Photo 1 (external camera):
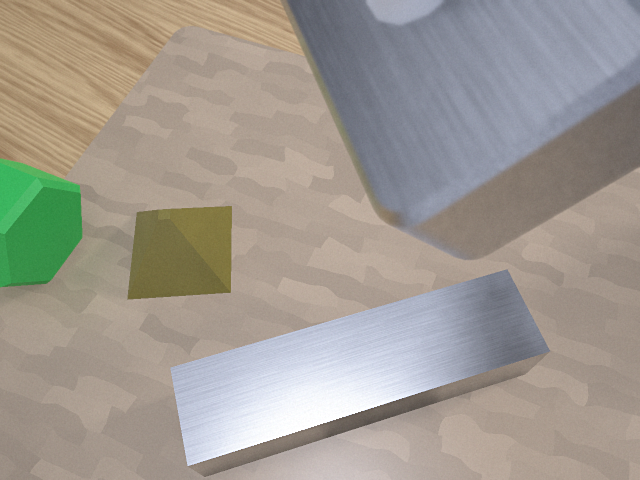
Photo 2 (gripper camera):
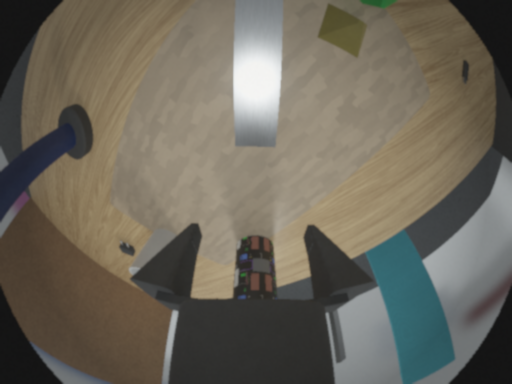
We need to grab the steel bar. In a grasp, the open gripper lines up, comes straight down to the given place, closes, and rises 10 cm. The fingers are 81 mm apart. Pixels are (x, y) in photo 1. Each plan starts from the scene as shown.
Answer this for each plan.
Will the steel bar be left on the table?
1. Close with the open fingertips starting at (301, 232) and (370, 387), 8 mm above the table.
Yes
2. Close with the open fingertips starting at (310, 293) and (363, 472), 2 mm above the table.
No
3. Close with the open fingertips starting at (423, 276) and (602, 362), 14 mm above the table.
Yes
